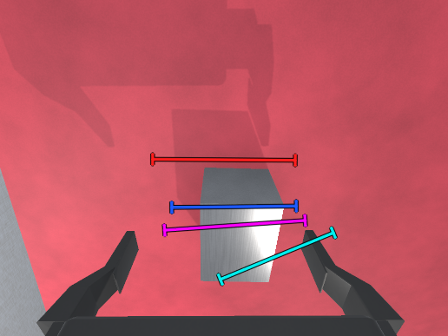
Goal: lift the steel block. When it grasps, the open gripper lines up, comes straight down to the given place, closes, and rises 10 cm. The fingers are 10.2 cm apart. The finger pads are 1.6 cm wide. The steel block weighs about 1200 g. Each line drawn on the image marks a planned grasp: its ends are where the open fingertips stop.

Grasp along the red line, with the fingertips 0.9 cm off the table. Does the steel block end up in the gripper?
No.
